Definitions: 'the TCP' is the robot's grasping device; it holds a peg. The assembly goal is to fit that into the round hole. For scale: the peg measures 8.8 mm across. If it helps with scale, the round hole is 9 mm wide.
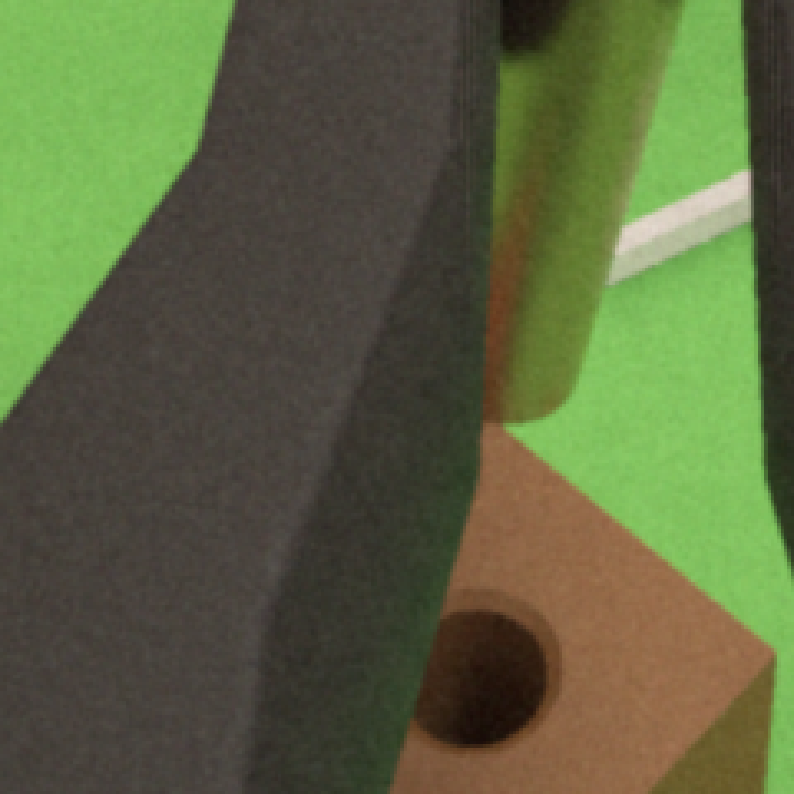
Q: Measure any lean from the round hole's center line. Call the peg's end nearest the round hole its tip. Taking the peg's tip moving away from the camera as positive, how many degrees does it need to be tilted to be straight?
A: -1.8°
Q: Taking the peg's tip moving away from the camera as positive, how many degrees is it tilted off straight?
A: 1.8°
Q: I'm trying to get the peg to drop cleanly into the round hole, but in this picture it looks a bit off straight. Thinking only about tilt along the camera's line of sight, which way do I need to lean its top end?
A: Away from the camera
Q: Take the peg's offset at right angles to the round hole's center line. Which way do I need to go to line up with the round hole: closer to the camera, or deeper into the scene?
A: Closer to the camera.
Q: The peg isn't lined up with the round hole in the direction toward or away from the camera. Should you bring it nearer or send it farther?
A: Nearer
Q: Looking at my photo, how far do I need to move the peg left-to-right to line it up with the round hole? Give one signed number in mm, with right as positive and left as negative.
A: -3.0 mm
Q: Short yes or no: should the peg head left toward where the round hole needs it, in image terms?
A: Yes
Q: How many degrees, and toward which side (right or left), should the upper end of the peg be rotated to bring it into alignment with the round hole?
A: 9.6° to the left
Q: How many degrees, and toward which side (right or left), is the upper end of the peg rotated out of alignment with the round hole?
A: 9.6° to the right
